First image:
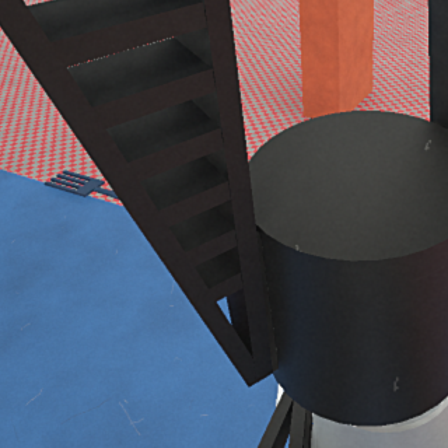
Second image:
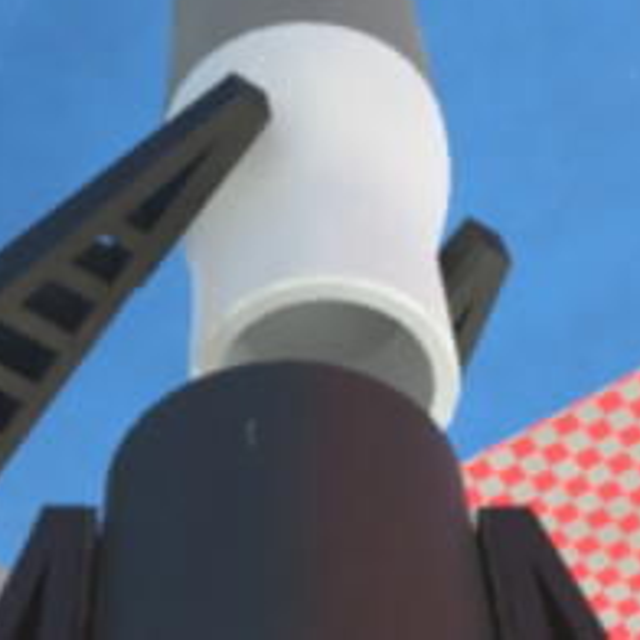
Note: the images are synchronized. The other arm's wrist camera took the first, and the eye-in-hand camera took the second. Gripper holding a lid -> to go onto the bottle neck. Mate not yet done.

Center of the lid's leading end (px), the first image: (368, 328)
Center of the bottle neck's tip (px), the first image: (383, 356)
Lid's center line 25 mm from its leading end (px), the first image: (362, 177)
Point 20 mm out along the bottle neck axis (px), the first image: (381, 253)
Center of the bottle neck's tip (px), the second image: (324, 389)
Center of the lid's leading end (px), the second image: (284, 501)
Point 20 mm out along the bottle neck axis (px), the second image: (343, 598)
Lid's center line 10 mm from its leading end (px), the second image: (289, 615)
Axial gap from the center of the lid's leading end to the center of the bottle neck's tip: 10.1 mm
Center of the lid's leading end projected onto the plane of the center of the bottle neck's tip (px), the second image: (279, 404)
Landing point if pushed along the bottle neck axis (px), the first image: (370, 378)

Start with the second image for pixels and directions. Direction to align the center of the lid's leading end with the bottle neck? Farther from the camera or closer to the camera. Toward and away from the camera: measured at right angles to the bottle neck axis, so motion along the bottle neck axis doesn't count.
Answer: Closer

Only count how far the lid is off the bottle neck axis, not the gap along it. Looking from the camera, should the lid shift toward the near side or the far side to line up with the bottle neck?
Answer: Near side
